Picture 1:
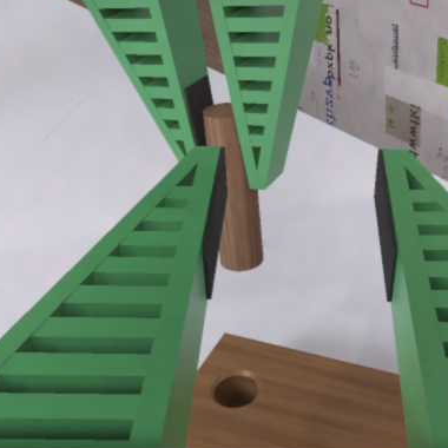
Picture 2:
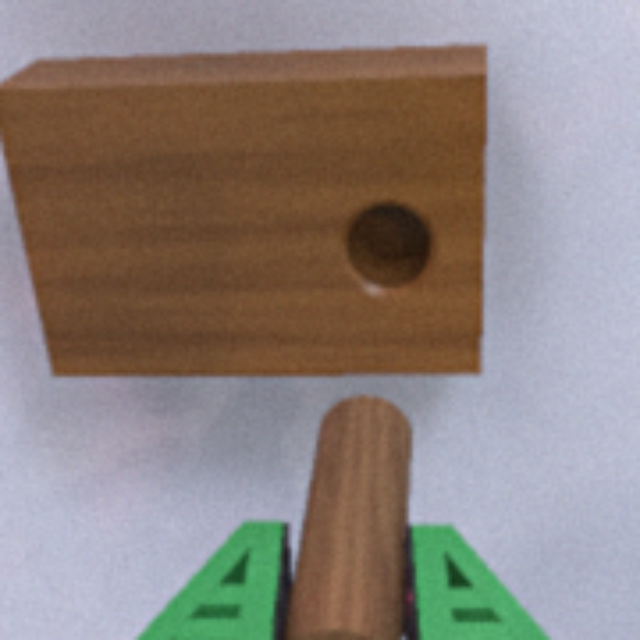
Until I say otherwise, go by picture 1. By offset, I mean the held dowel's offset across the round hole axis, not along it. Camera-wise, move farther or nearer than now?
Nearer
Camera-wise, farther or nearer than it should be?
Farther
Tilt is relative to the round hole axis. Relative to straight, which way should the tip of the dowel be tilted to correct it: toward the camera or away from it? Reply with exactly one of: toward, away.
away
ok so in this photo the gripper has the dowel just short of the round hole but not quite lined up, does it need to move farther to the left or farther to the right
farther to the left
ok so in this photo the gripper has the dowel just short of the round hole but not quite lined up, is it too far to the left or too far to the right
too far to the right
